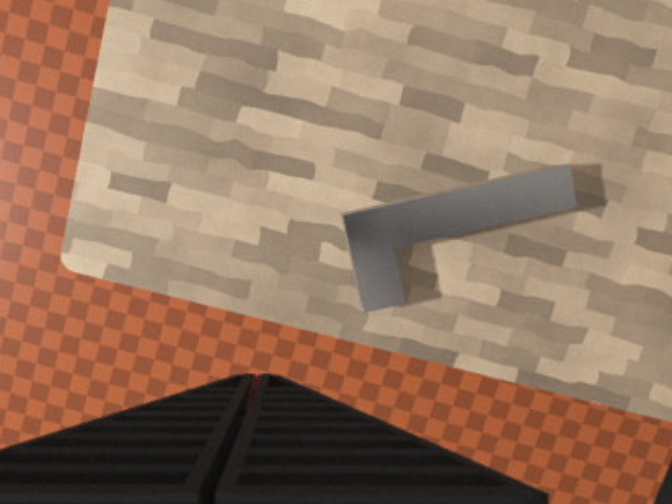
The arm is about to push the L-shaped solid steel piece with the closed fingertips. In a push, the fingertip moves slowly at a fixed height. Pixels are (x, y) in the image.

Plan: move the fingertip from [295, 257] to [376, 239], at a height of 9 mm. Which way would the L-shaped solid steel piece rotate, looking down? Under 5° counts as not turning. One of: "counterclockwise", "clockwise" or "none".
none
